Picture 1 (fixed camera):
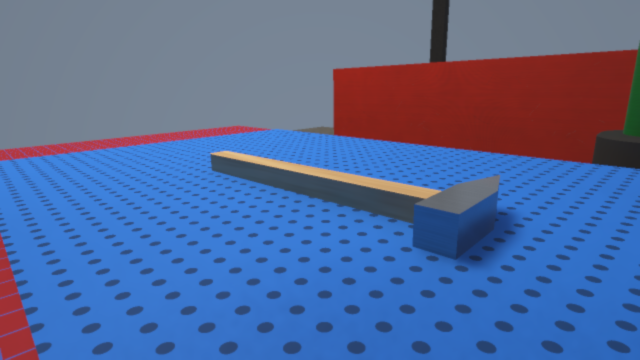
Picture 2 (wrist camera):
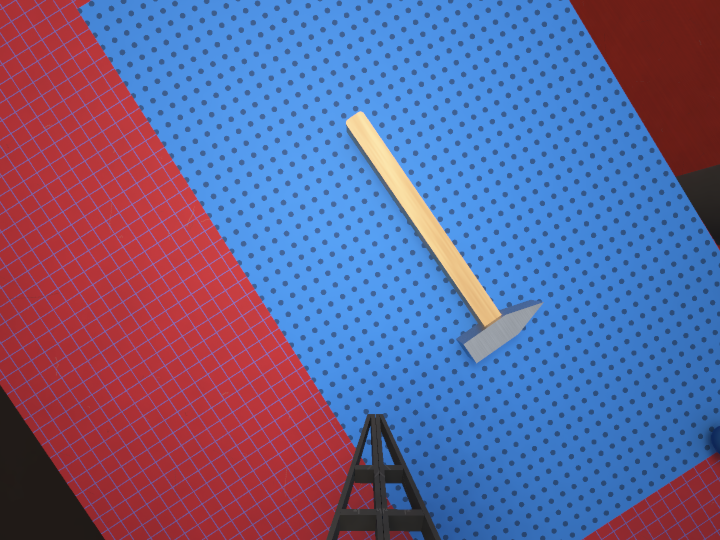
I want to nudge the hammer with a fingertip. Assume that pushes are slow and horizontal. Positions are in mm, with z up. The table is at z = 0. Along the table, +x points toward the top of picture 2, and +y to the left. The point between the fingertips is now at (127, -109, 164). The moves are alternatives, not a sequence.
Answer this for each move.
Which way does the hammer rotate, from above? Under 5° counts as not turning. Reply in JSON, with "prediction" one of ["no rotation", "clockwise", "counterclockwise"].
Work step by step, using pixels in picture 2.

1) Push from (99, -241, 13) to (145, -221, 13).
Center of mass: (483, 313)
Path: (508, 366) to (487, 316)
Looking along the push, its line passes 1 mm right of the center of mass.
That leaves almost no lever to turn it.
Answer: {"prediction": "no rotation"}

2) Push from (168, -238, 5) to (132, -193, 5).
Center of mass: (483, 313)
Path: (501, 289) to (453, 329)
Looking along the push, its line passes 5 mm right of the center of mass.
Pushing on the right turns it counterclockwise.
Answer: {"prediction": "counterclockwise"}

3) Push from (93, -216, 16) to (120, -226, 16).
Center of mass: (483, 313)
Path: (483, 374) to (493, 343)
Looking along the push, its line passes 15 mm right of the center of mass.
The fingertip meets that side 54° from head-on, so it slides along it, and the force ends up near the center of mass.
Answer: {"prediction": "no rotation"}

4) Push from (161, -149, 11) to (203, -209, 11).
Center of mass: (483, 313)
Path: (407, 298) to (473, 251)
Looking along the push, its line passes 51 mm left of the center of mass.
Pushing on the left turns it clockwise.
Answer: {"prediction": "clockwise"}

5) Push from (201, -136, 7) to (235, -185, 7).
Center of mass: (483, 313)
Path: (392, 254) to (445, 217)
Looking along the push, its line passes 92 mm left of the center of mass.
Pushing on the left turns it clockwise.
Answer: {"prediction": "clockwise"}

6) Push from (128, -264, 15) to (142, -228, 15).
Center of mass: (483, 313)
Path: (535, 335) to (495, 319)
Looking along the push, its line passes 1 mm left of the center of mass.
That leaves almost no lever to turn it.
Answer: {"prediction": "no rotation"}
